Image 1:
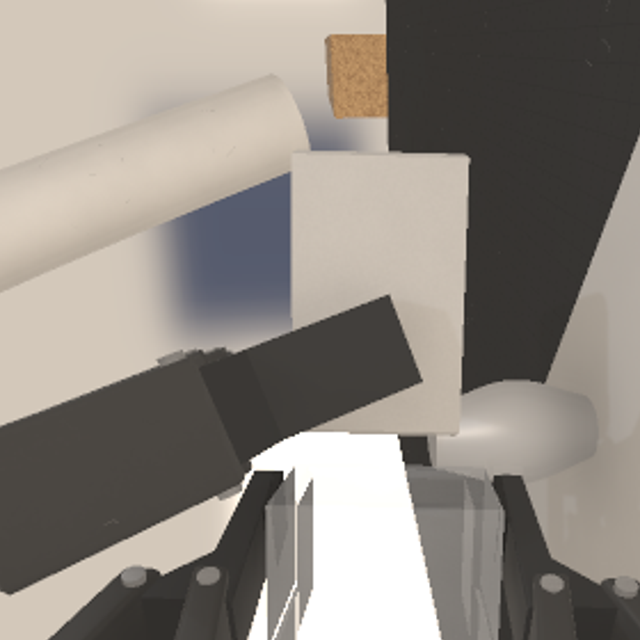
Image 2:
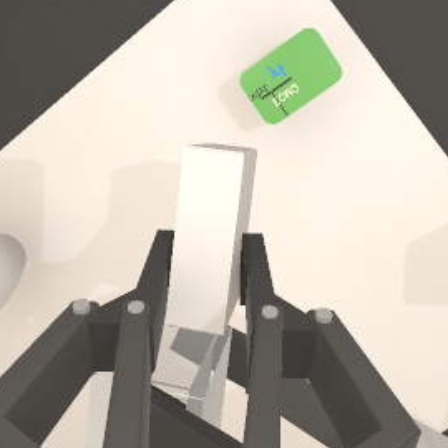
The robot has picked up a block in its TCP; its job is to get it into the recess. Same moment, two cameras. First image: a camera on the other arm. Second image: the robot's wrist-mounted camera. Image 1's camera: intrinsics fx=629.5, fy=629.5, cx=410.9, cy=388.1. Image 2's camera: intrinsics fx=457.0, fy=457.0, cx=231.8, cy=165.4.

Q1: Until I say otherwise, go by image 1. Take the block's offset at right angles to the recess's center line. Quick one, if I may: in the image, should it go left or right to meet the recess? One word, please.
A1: right

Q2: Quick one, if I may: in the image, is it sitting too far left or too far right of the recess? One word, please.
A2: left

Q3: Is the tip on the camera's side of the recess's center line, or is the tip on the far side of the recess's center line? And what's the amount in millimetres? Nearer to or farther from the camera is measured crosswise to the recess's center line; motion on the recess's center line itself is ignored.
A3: Camera's side, 11.8 mm

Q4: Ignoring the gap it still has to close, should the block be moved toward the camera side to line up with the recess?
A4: No

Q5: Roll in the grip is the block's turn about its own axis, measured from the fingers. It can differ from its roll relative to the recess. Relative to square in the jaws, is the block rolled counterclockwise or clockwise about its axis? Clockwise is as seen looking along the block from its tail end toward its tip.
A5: Clockwise
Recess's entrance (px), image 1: (388, 483)
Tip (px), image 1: (378, 426)
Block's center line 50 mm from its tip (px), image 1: (381, 208)
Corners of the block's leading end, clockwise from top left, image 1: (309, 417), (450, 420), (455, 436), (297, 432)
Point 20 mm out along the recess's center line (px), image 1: (389, 407)
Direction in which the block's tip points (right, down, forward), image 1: [-0.02, 0.99, 0.15]
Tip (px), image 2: (206, 310)
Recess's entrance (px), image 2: (171, 347)
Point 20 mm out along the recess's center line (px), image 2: (177, 296)
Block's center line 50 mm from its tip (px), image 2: (221, 175)
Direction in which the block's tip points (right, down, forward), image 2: [-0.11, 0.99, 0.09]
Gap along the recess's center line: 17.7 mm
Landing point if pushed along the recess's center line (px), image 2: (200, 356)
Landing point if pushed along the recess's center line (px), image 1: (377, 498)

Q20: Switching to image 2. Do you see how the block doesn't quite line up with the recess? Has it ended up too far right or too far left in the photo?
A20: It's ended up too far right.
